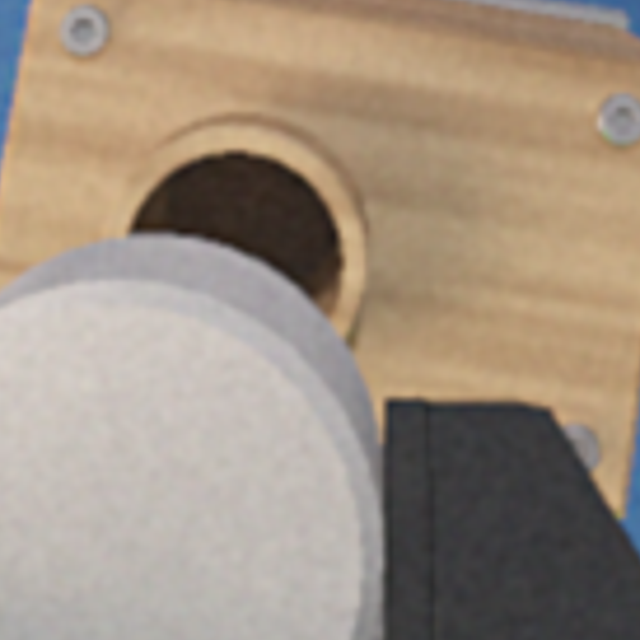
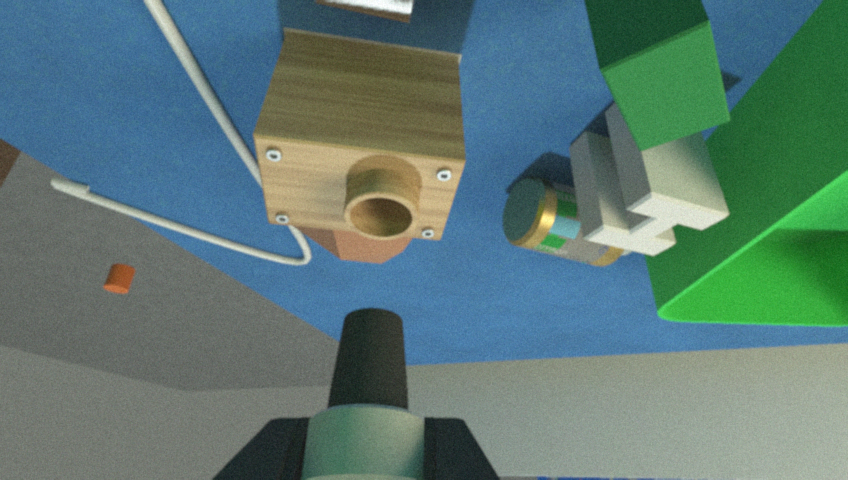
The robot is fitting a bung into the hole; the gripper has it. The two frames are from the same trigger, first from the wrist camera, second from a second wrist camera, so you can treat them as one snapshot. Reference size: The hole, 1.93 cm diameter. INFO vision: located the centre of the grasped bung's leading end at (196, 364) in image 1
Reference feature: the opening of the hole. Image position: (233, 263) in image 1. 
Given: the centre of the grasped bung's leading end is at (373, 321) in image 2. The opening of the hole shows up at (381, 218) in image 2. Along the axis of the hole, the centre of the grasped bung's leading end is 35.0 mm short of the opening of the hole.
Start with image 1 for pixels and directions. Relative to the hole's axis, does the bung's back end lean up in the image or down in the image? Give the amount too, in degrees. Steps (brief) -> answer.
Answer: Tip at (196, 364)
30 mm back along its center line: (137, 502)
If it were straight, that would be at (144, 502)
The difference has a component of 0.2 px up in the image
At about 19.69 px/mm, that's 0.2 / 19.69 = 0.0 mm
Its back end leans asin(0.0 / 30) = 0° that way
=> 0°
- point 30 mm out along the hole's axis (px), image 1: (202, 345)
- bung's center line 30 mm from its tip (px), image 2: (365, 443)
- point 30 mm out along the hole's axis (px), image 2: (374, 304)
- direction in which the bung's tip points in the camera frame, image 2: [-0.01, -0.81, 0.59]
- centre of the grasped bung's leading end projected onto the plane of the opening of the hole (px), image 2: (381, 218)
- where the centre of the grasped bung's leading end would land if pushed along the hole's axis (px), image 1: (233, 264)
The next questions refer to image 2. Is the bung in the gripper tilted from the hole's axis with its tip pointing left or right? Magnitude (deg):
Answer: left, 1°
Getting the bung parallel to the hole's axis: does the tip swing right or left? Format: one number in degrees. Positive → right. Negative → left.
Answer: +1
